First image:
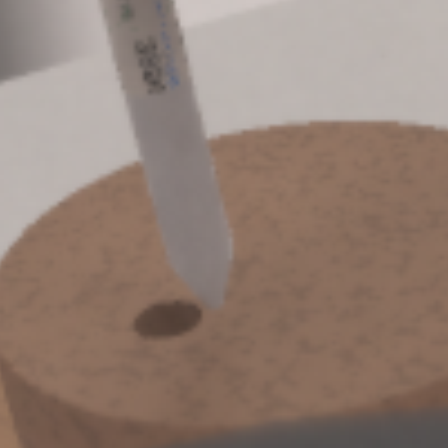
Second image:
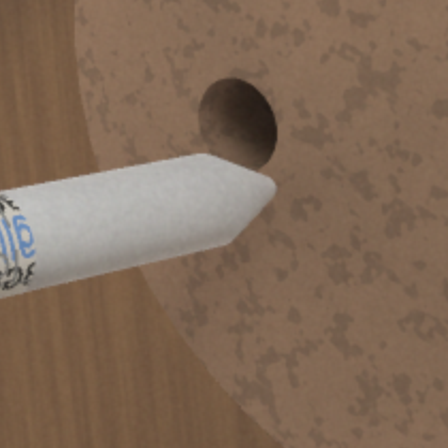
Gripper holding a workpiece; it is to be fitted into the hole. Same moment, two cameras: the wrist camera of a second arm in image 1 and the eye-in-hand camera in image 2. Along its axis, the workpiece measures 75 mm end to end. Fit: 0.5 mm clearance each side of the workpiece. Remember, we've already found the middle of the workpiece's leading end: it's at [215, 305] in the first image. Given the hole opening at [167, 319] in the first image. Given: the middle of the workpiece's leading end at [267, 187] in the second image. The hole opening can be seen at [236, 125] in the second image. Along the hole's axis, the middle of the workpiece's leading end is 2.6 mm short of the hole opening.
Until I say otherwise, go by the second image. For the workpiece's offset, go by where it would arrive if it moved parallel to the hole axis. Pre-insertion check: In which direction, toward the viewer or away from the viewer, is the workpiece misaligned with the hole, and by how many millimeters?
Toward the viewer, 3.4 mm

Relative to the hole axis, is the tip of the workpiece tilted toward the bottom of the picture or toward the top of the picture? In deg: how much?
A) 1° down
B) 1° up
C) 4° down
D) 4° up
C

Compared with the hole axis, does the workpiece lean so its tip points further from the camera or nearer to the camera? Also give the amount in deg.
Nearer, 1°

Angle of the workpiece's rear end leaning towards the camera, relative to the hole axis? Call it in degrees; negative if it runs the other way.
-1

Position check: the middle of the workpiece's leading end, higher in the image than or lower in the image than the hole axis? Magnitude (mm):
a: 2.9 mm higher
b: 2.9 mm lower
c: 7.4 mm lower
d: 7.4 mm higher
c

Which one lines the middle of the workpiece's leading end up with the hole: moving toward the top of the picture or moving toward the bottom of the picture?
Up
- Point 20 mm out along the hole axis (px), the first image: [143, 203]
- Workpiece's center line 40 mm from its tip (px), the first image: [151, 60]
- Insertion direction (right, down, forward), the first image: [0.09, 0.90, 0.42]
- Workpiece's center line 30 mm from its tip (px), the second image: [55, 232]
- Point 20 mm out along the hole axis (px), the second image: [109, 160]
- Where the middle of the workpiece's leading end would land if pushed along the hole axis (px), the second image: [282, 182]
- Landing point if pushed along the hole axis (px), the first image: [217, 320]

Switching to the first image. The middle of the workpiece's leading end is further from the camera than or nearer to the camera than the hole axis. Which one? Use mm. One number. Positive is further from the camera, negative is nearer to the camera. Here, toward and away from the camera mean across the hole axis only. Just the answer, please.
-3.3

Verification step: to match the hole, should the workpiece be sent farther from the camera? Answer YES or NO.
YES
